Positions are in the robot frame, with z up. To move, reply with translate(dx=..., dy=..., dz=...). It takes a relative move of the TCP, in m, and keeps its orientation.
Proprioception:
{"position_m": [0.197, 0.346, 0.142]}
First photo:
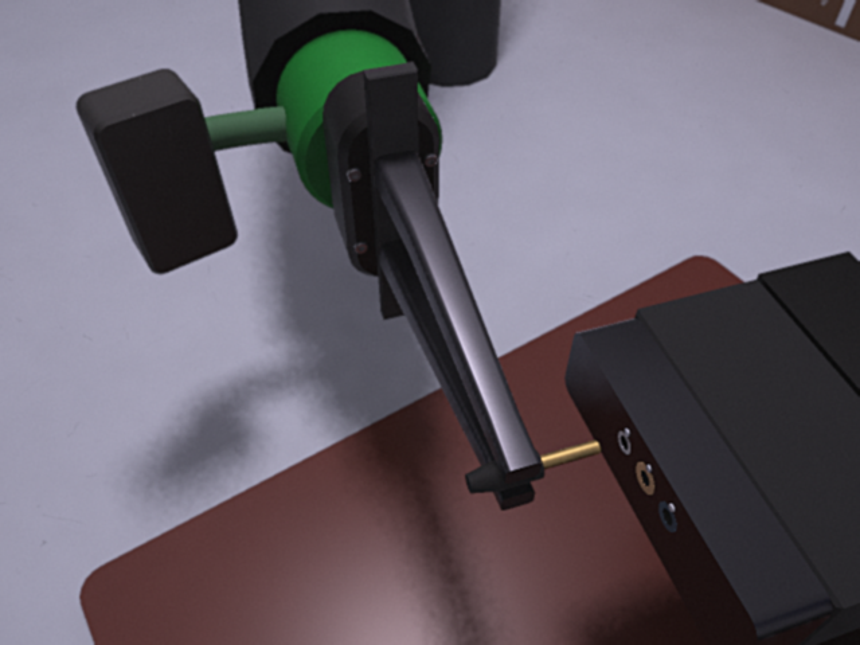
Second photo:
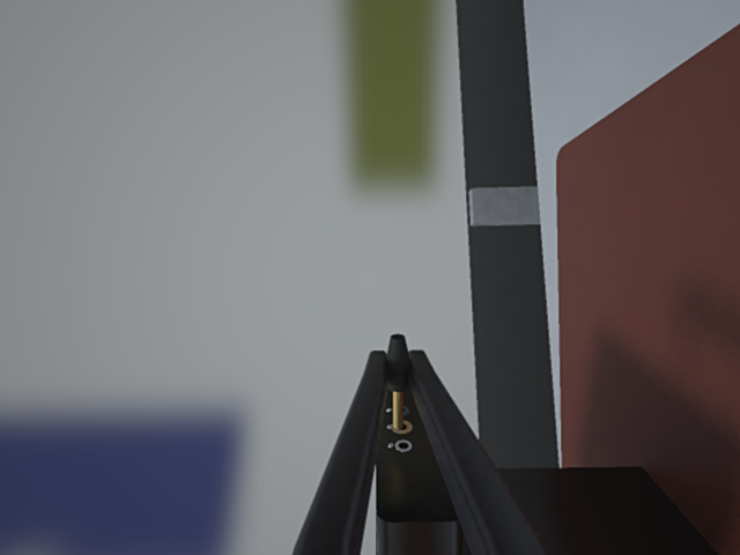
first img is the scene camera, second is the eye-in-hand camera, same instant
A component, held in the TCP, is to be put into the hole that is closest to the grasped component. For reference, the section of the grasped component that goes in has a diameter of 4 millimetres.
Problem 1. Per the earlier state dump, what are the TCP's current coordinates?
[0.197, 0.346, 0.142]
